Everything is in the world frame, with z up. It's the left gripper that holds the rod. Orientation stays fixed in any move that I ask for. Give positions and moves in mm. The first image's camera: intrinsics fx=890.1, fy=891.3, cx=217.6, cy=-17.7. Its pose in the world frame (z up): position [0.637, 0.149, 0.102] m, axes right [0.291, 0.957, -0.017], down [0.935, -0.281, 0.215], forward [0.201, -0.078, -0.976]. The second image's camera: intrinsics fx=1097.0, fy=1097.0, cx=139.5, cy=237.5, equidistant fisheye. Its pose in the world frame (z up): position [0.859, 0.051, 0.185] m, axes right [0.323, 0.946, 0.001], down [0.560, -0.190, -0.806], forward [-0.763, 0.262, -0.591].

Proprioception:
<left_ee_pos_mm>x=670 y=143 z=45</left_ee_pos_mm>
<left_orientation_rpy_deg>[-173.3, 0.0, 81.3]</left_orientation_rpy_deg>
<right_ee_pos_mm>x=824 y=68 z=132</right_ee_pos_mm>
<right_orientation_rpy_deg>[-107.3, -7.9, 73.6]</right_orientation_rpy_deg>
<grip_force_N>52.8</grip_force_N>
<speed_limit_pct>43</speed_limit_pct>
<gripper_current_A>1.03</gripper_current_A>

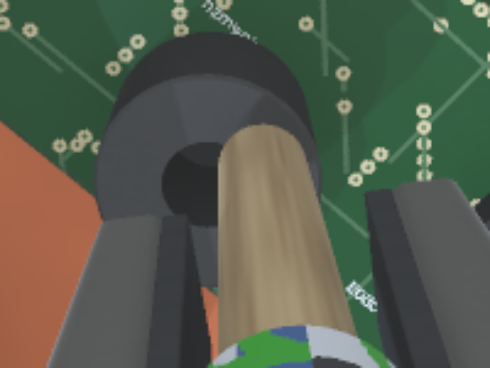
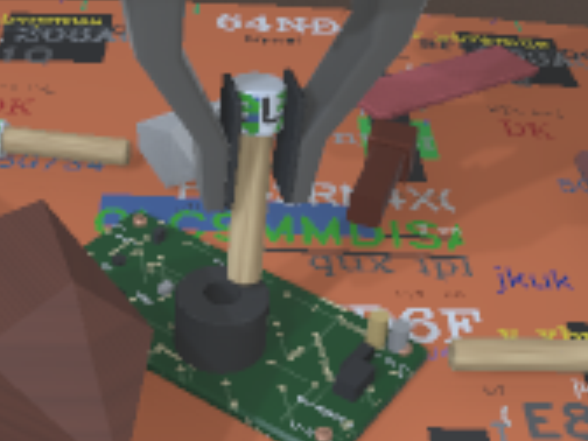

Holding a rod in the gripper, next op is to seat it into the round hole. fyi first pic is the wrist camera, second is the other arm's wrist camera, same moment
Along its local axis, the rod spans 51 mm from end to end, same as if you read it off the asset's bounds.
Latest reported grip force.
52.8 N
